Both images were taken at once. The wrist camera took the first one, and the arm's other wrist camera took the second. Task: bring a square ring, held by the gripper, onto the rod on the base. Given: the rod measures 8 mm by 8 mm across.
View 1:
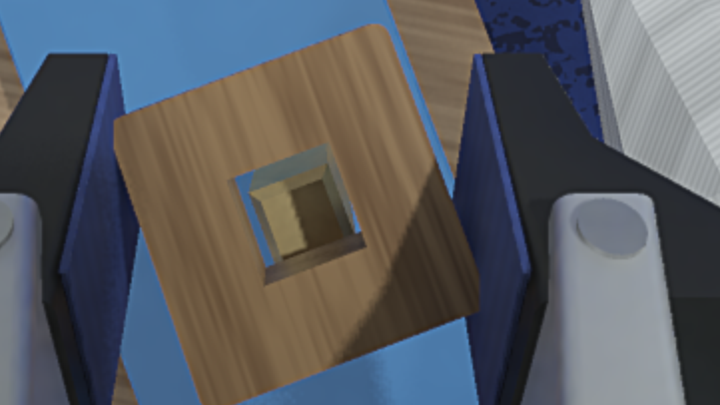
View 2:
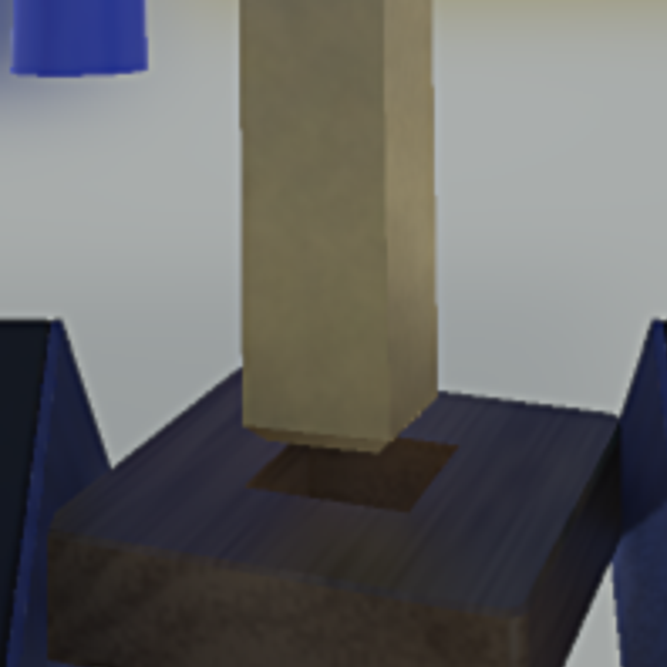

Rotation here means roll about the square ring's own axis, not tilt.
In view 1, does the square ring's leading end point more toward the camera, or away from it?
Away
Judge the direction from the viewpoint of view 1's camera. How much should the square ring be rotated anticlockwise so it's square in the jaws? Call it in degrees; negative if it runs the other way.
-20
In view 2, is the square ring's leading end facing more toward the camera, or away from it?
Toward
